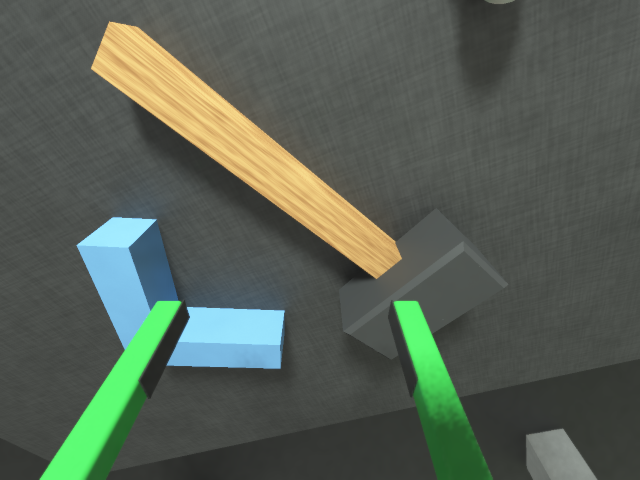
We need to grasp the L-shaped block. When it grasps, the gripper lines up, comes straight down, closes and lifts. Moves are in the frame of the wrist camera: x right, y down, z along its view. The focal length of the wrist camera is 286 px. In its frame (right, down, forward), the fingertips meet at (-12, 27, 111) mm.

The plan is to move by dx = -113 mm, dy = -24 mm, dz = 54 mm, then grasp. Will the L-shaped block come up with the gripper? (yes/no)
yes

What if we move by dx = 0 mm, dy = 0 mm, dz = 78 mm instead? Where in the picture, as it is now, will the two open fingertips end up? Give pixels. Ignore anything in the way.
(242, 280) and (360, 280)

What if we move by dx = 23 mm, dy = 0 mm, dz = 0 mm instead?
(248, 308) and (449, 308)

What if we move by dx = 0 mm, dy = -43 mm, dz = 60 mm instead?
(234, 212) and (365, 213)

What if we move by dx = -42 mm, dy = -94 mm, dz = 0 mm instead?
(77, 64) and (281, 67)

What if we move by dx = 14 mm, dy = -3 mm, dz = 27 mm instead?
(242, 289) and (404, 289)

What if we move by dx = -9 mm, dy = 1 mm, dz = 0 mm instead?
(163, 310) and (365, 310)

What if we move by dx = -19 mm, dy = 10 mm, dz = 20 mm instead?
(166, 319) and (337, 319)

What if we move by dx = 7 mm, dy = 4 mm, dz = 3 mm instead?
(208, 318) and (405, 317)
